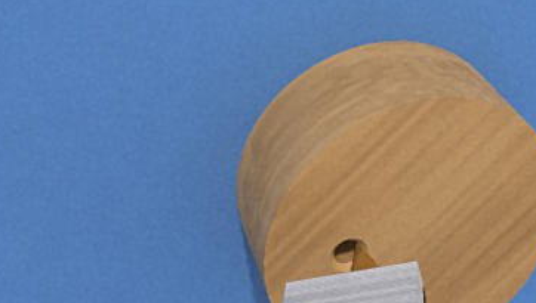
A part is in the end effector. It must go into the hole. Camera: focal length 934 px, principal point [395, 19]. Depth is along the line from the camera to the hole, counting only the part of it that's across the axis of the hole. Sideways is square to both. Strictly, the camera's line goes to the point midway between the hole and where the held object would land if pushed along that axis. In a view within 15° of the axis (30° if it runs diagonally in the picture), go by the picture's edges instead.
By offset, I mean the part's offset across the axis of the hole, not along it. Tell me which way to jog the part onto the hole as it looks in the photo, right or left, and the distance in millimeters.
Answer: Left, 2.3 millimeters
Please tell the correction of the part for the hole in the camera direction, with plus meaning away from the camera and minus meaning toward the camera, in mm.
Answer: +1.1 mm
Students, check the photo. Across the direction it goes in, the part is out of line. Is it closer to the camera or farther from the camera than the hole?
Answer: Closer
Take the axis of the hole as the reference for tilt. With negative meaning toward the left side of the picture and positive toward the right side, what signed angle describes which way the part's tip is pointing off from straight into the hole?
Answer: +7°
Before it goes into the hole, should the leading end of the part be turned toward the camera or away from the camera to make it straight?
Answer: toward
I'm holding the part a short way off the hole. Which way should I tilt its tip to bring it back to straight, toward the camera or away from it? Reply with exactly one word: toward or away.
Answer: toward
